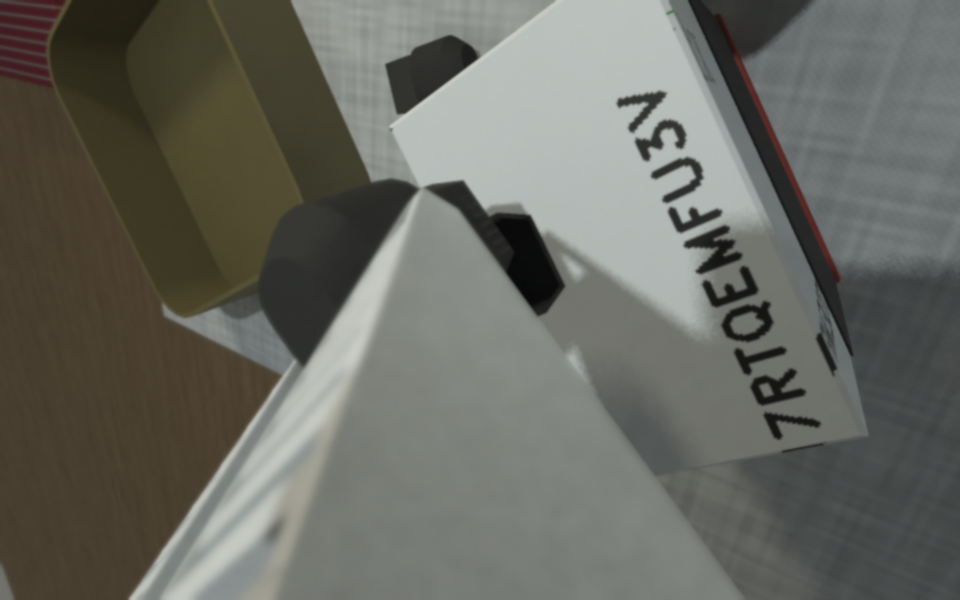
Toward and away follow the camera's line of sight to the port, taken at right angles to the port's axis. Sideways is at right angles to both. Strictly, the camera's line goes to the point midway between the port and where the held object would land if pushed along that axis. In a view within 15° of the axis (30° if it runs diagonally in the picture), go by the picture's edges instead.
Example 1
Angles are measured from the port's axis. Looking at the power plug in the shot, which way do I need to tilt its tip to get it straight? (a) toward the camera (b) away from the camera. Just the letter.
b

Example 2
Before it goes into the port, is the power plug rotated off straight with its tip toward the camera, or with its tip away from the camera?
It's rotated with its tip toward the camera.

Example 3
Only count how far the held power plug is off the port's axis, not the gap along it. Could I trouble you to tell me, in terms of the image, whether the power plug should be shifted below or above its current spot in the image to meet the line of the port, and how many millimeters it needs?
Below, 8.5 mm

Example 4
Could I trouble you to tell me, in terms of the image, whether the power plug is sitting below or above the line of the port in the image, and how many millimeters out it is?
Above, 8.5 mm

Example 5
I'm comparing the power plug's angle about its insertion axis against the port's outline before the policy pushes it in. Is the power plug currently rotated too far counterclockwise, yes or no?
Yes.

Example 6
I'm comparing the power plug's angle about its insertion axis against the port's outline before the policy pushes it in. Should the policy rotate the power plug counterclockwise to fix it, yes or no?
No.

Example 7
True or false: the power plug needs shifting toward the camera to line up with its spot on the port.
False

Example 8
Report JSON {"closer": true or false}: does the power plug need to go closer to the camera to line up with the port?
{"closer": false}

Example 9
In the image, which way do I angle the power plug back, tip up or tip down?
Tip down

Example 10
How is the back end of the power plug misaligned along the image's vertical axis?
Tilted down

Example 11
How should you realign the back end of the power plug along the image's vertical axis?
Tilt it up
